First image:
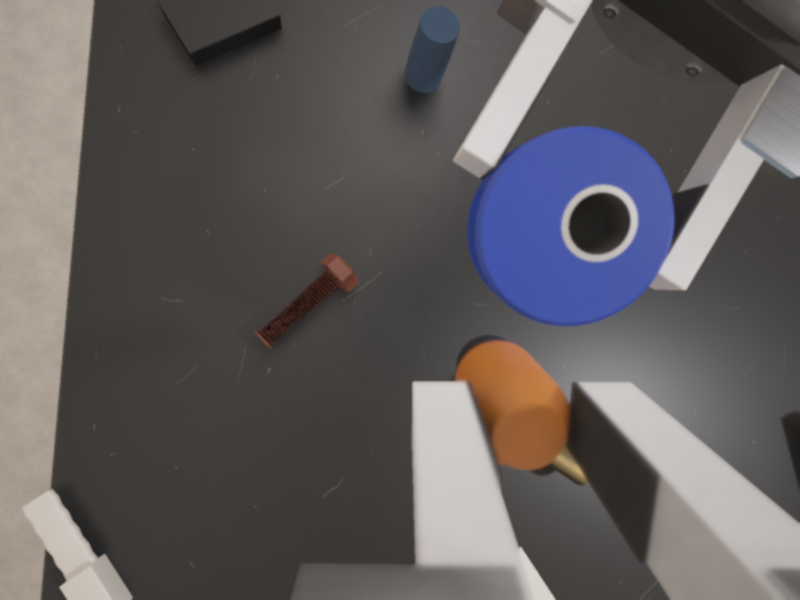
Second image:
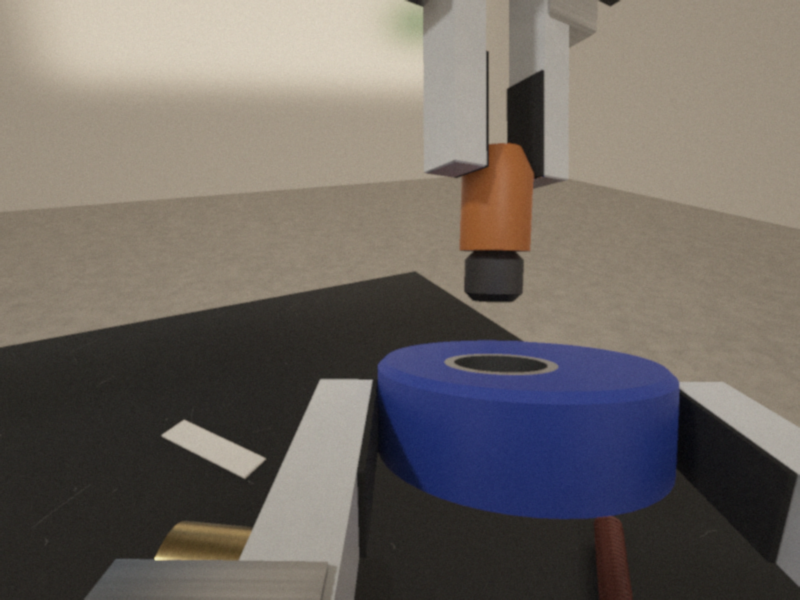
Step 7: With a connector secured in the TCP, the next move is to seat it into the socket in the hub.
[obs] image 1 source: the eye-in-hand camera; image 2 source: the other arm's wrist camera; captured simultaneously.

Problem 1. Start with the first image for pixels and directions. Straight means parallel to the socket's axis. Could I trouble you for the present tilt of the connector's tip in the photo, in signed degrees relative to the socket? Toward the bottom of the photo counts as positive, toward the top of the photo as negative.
+1.6°
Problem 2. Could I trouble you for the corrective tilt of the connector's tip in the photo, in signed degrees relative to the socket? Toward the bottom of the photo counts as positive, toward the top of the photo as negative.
-1.6°
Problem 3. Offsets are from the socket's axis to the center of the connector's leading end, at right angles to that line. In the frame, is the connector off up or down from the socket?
down
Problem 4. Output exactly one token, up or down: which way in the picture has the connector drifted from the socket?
down
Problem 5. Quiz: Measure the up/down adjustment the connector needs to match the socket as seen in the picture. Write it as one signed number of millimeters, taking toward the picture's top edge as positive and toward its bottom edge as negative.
+36 mm
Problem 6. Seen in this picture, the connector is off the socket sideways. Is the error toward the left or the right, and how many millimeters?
Toward the left, 30 mm
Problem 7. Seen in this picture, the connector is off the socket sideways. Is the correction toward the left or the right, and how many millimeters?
Toward the right, 30 mm
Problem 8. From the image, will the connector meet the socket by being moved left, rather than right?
No
